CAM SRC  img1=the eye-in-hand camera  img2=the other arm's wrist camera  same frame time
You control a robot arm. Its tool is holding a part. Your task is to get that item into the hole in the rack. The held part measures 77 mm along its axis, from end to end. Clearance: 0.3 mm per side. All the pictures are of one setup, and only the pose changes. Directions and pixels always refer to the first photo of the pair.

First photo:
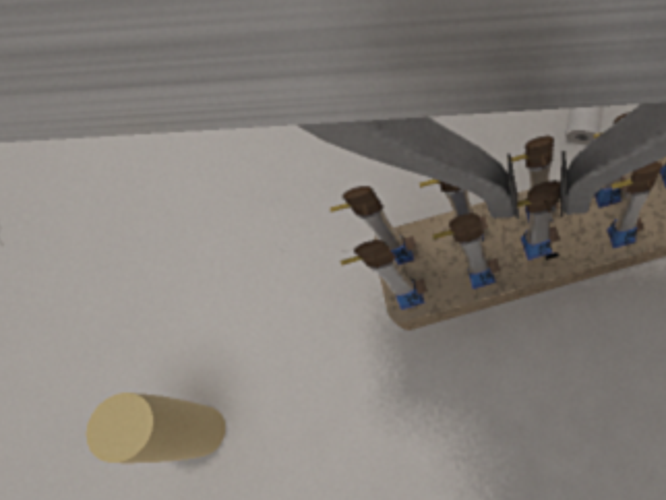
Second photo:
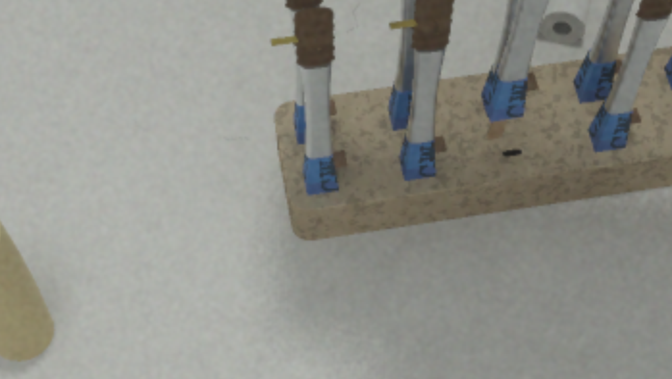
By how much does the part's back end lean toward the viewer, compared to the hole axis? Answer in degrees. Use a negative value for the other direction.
4
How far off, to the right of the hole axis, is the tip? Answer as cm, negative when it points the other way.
-0.6
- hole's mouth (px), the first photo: (551, 256)
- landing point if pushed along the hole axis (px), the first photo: (535, 261)

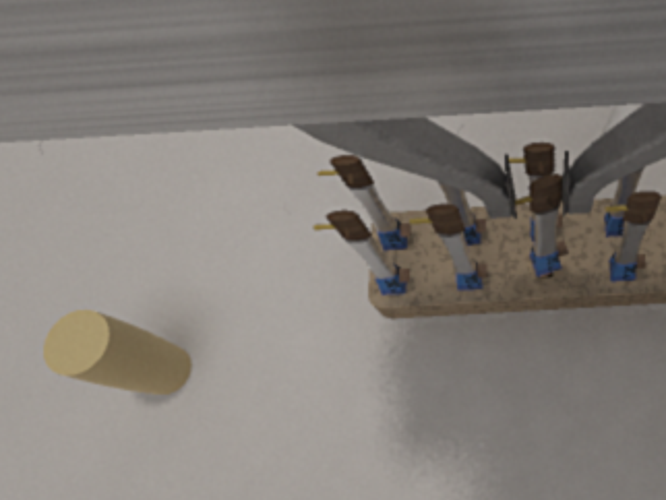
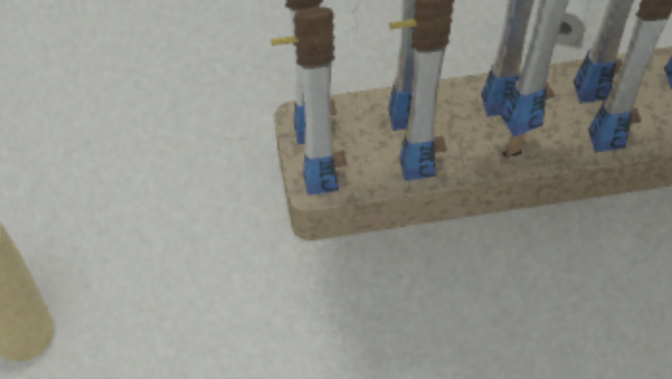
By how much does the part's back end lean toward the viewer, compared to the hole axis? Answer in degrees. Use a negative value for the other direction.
1
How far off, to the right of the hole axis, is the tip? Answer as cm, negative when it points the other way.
0.0
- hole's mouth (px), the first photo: (545, 274)
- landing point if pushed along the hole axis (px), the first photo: (545, 274)

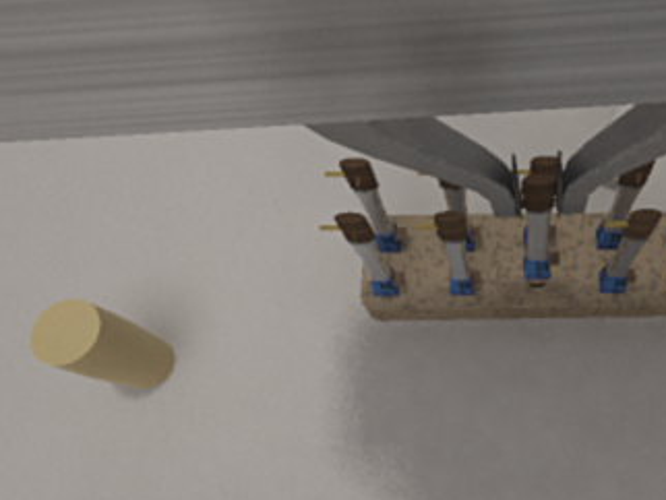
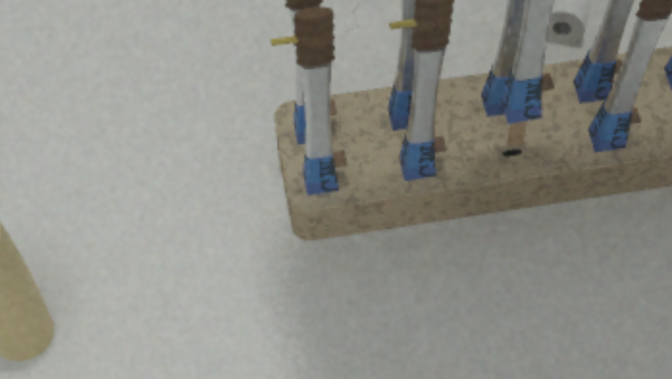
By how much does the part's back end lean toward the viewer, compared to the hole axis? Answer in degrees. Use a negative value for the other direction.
-1
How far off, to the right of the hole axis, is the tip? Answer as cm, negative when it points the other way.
0.0
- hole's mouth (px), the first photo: (537, 284)
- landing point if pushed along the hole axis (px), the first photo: (535, 287)

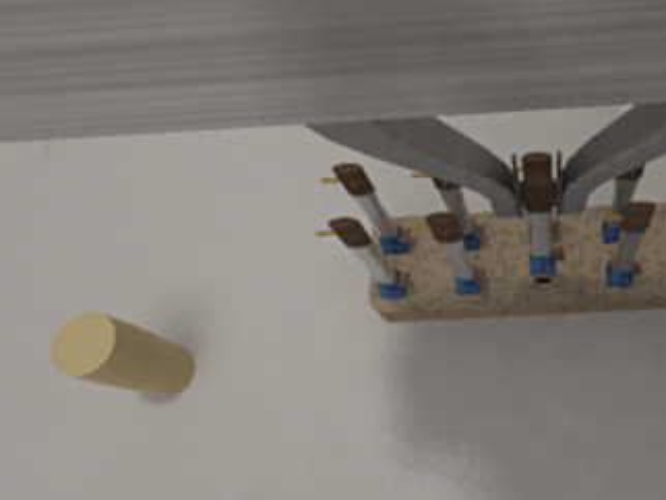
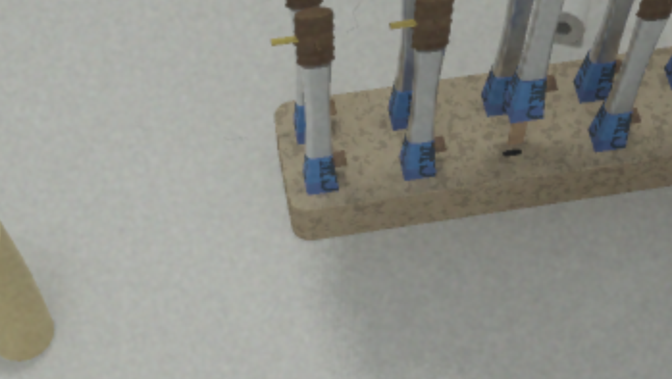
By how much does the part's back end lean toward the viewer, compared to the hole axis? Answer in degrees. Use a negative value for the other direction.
0
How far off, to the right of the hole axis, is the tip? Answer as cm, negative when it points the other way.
0.0
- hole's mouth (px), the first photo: (543, 280)
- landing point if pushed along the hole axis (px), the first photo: (543, 280)
